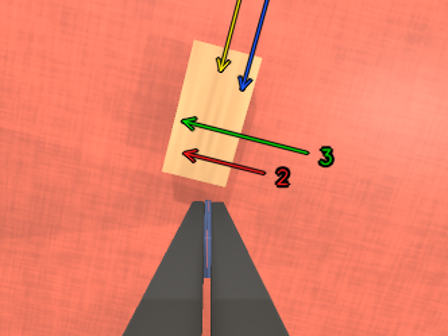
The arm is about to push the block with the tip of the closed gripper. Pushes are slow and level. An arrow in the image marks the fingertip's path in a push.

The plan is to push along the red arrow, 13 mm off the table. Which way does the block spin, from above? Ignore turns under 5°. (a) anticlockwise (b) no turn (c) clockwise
c

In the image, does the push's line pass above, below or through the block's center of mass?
Below it

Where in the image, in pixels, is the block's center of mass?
[210, 111]

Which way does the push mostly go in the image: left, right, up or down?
left

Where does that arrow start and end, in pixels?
From [263, 173] to [184, 153]
